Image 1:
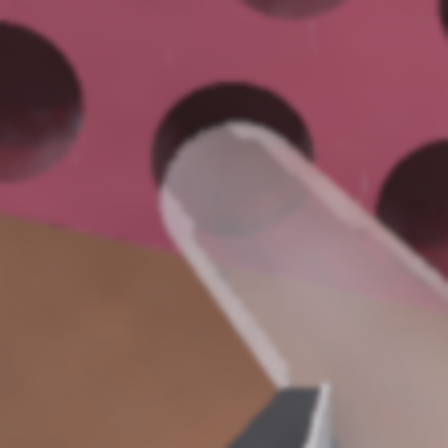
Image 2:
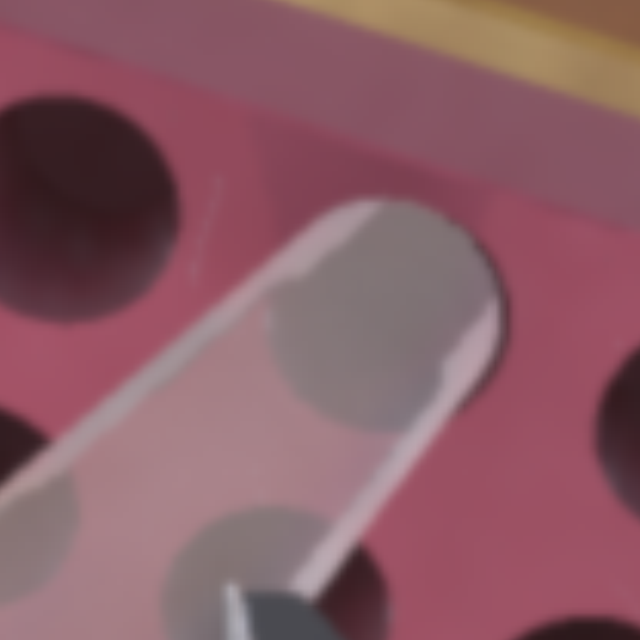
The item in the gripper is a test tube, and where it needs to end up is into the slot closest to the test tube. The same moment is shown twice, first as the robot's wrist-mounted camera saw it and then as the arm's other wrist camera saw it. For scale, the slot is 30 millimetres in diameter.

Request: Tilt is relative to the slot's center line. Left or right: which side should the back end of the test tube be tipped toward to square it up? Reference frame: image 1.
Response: Left
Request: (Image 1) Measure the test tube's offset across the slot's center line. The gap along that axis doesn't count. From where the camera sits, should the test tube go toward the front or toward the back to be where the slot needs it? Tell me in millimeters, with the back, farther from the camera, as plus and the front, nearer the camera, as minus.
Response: -4.4 mm
